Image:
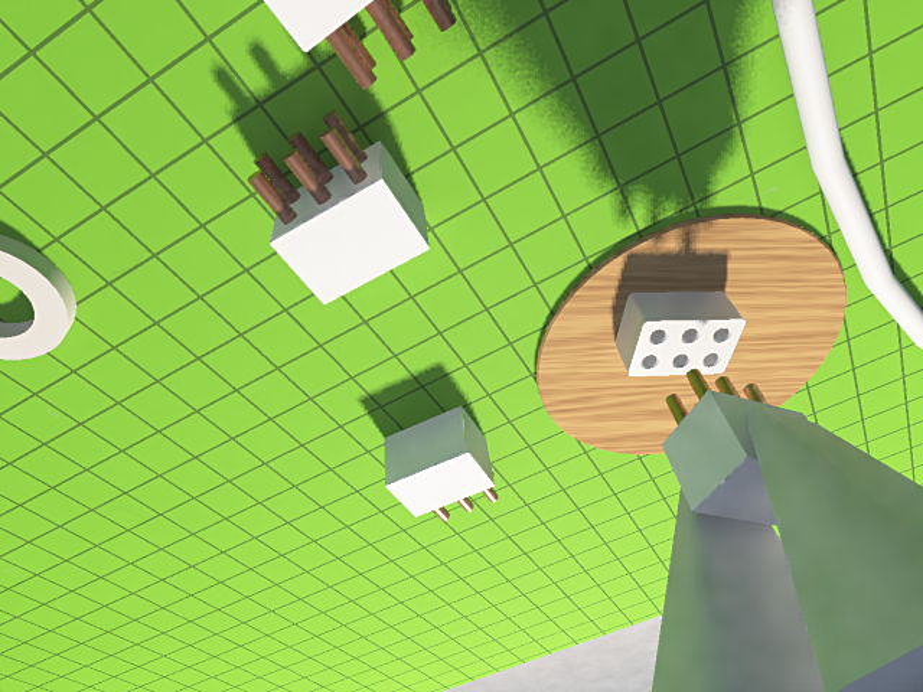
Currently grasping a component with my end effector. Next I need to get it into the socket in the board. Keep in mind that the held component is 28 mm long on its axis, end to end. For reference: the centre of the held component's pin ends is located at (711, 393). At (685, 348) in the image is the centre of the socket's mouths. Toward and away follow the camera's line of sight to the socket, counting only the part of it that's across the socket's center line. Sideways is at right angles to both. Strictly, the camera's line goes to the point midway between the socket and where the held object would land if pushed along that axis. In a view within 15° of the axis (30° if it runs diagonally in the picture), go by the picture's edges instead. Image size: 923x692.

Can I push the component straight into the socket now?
Not yet. Roll the component 19° anticlockwise, as seen from its back end. Then slide it straight in.

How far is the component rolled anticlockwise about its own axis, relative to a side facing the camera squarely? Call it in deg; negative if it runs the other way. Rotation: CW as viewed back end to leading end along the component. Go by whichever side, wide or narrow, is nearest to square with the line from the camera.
34

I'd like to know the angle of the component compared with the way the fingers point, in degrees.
5°

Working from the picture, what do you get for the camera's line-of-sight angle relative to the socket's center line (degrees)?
48°

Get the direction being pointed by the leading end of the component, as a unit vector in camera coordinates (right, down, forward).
[-0.11, -0.64, 0.76]

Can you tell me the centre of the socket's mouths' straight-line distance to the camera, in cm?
16.3 cm

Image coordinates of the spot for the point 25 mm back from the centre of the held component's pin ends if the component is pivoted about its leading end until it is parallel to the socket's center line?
(763, 483)

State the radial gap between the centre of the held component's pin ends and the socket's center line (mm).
0.3 mm
